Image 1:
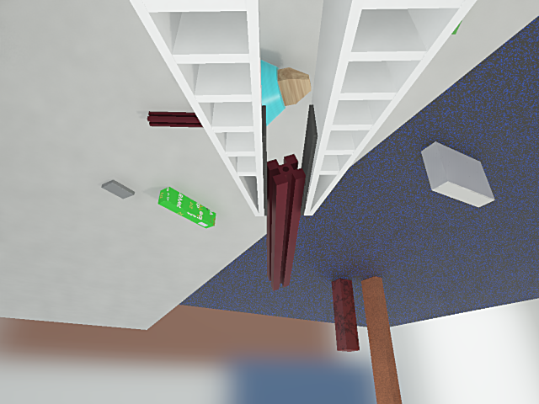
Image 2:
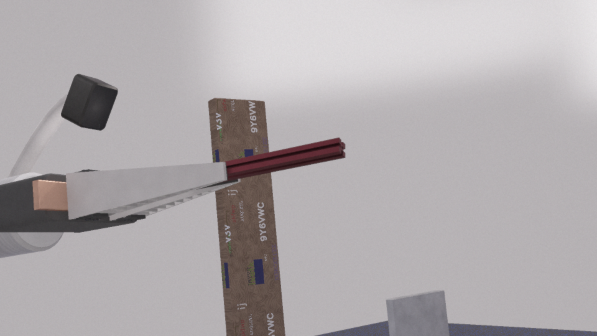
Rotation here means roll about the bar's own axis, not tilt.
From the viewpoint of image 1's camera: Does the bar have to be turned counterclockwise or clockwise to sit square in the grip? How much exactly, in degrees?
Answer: 19° clockwise
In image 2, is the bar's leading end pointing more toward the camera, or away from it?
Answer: Toward
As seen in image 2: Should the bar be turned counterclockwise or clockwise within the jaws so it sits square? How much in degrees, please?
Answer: 19° counterclockwise
